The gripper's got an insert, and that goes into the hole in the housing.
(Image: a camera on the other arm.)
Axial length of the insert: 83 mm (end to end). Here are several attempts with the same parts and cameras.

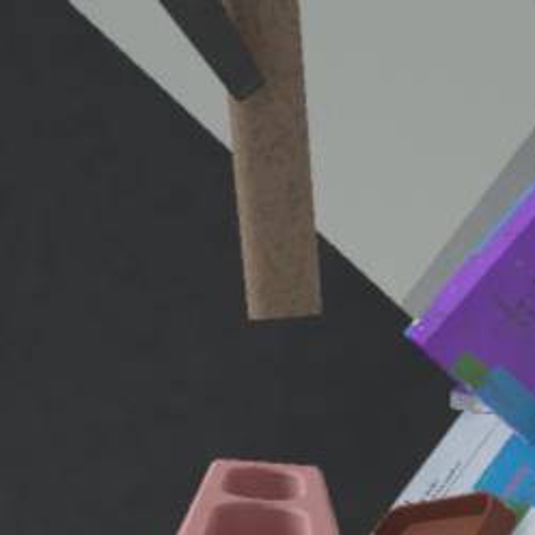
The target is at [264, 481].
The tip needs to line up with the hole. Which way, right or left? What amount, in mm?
2.6 mm left

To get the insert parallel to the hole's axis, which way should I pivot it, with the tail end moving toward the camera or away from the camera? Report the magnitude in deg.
2 deg away

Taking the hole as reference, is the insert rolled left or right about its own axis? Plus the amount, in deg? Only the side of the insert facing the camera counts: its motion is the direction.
1 deg left

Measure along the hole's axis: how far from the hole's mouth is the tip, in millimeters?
43.8 mm

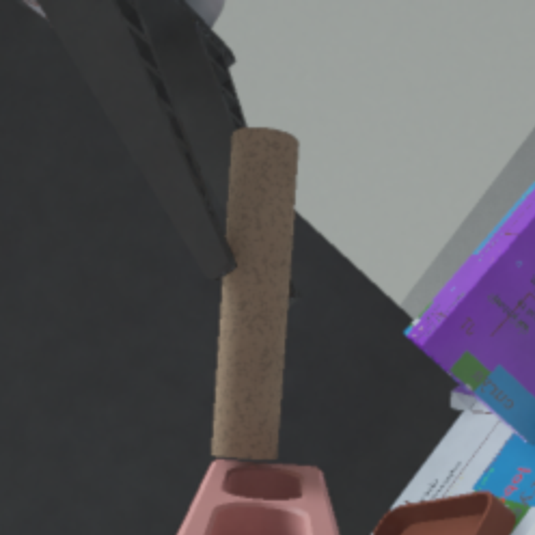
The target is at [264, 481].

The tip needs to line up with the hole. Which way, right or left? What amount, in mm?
5.9 mm right

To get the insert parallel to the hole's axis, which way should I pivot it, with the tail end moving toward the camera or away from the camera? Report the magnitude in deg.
8 deg toward

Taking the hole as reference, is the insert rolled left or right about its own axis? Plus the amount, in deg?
1 deg right

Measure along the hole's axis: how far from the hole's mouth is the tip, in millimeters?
3.8 mm

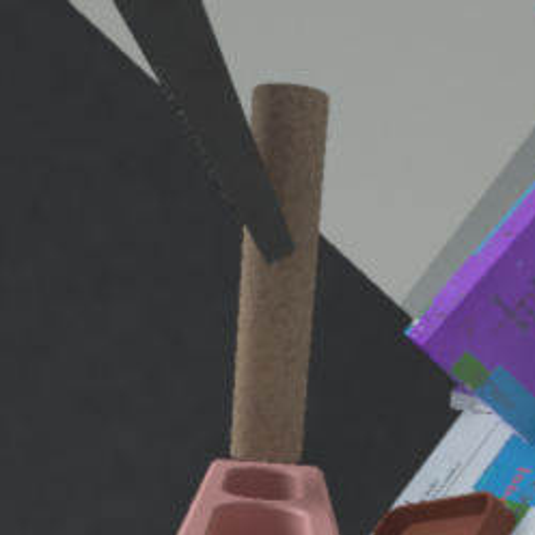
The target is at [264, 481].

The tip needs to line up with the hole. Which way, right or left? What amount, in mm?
0.0 mm

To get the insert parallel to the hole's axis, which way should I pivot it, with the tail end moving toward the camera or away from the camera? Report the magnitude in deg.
0 deg

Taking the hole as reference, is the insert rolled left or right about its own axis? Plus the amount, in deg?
0 deg

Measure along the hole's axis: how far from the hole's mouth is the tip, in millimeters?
8.7 mm

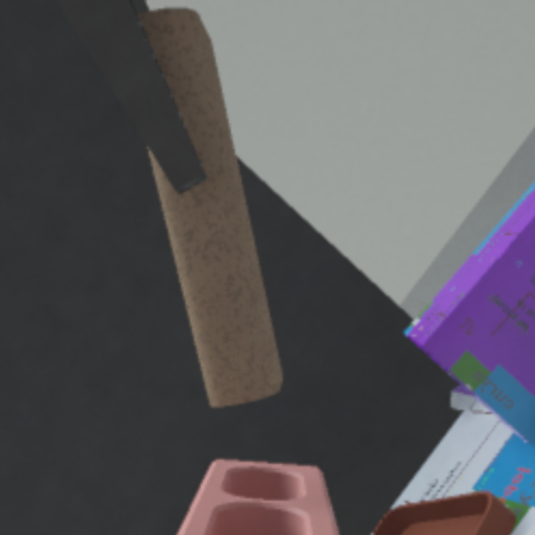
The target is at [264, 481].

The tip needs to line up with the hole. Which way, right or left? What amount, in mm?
5.8 mm right

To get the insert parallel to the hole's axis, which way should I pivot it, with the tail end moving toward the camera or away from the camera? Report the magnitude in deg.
3 deg away

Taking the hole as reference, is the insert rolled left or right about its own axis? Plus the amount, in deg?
3 deg left

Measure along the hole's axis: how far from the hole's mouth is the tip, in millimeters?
23.7 mm

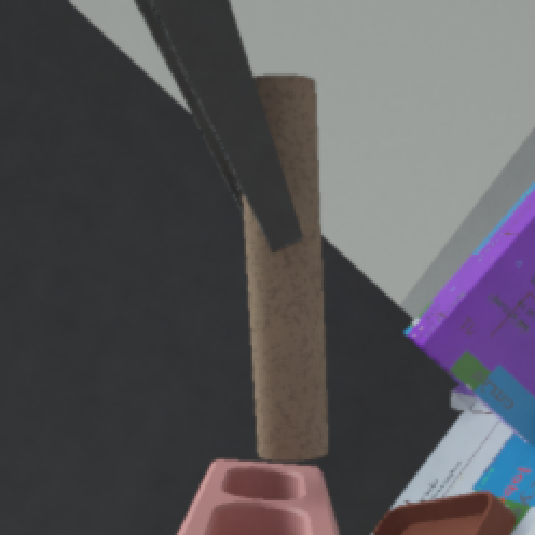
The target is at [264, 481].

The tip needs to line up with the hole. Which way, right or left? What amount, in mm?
6.7 mm left

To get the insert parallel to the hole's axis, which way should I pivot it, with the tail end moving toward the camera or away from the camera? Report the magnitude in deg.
4 deg away

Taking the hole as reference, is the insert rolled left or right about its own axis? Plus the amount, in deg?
1 deg right

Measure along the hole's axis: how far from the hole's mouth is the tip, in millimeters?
10.9 mm
